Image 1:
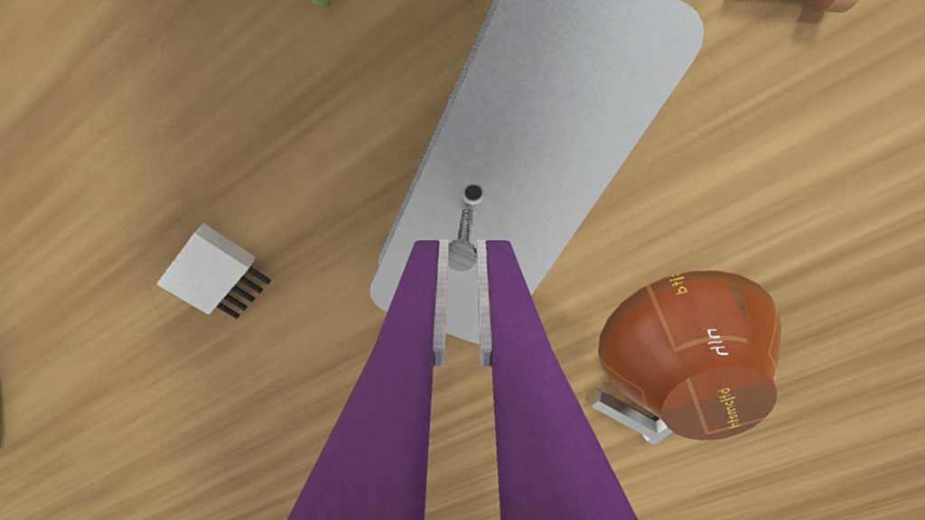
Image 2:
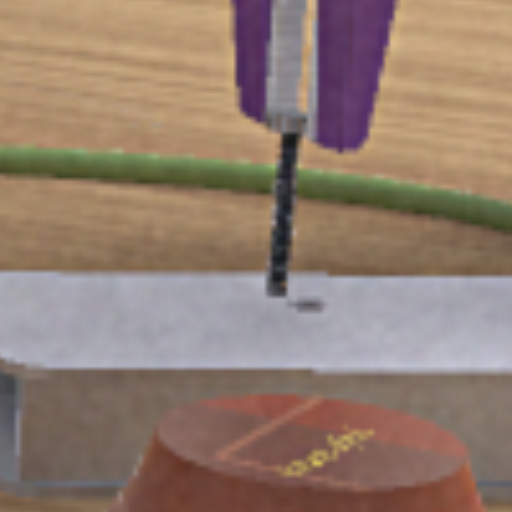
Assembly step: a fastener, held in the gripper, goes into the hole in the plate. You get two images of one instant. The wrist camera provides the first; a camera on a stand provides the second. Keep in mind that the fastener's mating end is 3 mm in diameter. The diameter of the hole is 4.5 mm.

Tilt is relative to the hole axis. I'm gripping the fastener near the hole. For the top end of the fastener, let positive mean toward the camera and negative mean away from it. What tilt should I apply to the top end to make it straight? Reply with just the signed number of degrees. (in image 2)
5
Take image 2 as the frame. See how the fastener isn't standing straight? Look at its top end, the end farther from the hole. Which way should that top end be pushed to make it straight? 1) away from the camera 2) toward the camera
2
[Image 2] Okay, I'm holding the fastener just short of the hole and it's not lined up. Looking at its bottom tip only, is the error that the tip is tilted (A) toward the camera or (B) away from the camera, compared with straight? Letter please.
A
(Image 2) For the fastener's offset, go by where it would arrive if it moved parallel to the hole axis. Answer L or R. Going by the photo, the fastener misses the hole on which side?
L
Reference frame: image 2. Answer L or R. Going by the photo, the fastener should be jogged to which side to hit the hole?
R
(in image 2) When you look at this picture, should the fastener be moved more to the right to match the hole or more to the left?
right
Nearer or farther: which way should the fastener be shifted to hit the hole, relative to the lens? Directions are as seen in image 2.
Farther
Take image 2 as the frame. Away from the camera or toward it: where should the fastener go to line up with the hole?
Away from it
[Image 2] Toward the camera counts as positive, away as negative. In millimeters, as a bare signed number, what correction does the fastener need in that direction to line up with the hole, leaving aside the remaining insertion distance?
-1.9
